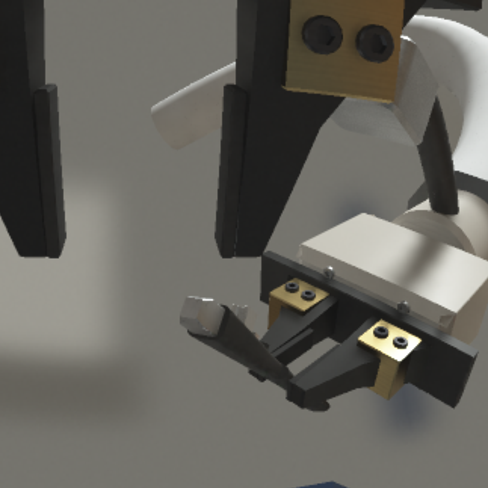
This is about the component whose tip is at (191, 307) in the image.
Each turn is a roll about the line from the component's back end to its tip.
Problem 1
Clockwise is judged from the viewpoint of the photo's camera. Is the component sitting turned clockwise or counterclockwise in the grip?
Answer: Counterclockwise
